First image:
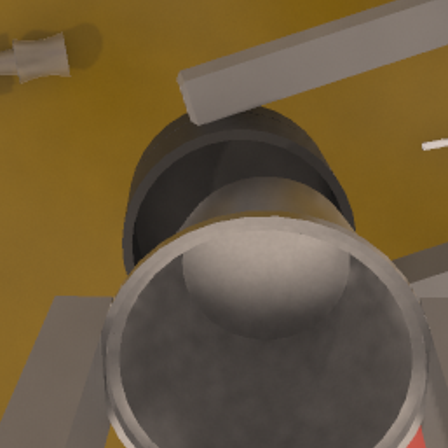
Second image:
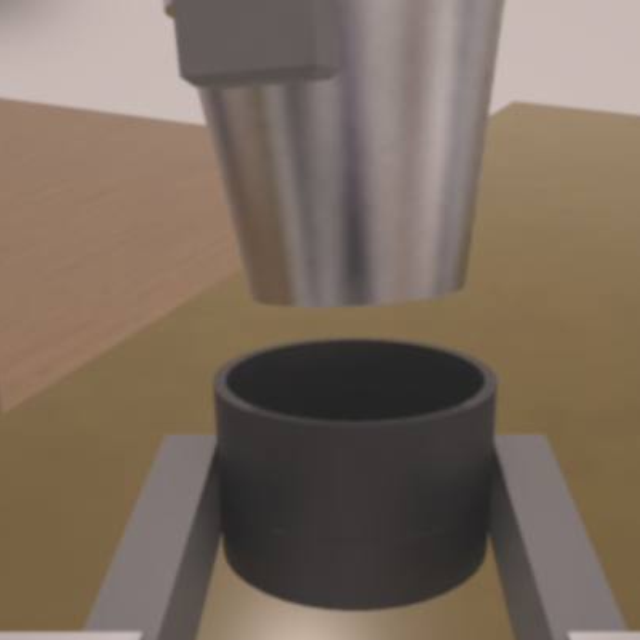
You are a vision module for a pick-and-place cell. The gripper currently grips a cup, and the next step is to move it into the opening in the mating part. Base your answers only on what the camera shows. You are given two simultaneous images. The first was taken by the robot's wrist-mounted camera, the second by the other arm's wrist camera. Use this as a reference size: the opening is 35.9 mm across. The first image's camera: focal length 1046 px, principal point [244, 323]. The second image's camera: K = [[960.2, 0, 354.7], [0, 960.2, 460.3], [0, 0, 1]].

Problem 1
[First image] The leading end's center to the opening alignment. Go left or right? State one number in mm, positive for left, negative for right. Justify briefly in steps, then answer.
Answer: Leading end at [265, 262], opening at [239, 246]
Gap along the axis ≈ 12.8 mm
Pushed straight in, it lands at [259, 238]
Its miss has a component of 21.3 px right
Scale that way ≈ 5.99 px/mm
Offset = 21.3 / 5.99 = 3.6 mm
Answer: 3.6

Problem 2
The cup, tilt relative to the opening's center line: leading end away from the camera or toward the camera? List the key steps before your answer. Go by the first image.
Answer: If it were straight, the cup would be seen about 19° from end-on
It's seen about 23° from end-on
Its back end leans 23 - 19 = 4° away from the camera, so its leading end points toward the camera
Answer: toward

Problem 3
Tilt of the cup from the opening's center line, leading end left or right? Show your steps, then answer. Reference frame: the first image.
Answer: Leading end at [265, 262]
30 mm back along its center line: [265, 353]
If it were straight, that would be at [284, 335]
The difference has a component of 21.9 px left
At about 7.74 px/mm, that's 21.9 / 7.74 = 2.8 mm
Its back end leans asin(2.8 / 30) = 5° that way, so its leading end points right
Answer: right

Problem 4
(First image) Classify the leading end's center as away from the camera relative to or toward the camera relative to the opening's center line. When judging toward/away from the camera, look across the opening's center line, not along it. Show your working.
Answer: The first image: leading end at [265, 262], opening at [239, 246]
The second image: leading end at [357, 290], opening at [355, 375]
Let g be the gap along the axis, d the offset away from the first image's camera, and s the offset to the right in the first image
s ≈ 3.6 mm
In the first image it looks 3.1 mm out along the axis: 0.3 g + 0.95 d - 0.03 s = 3.1
In the second image it looks 11.1 mm out along the axis: 0.95 g + 0.03 d - 0.31 s = 11.1
Solving: g = 12.9 mm, d = -0.7 mm
Answer: toward
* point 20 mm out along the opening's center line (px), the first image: [247, 286]
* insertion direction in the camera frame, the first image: [-0.06, -0.36, 0.93]
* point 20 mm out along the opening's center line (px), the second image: [355, 229]
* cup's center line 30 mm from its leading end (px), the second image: [343, 40]
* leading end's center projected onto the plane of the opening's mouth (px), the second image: [357, 383]
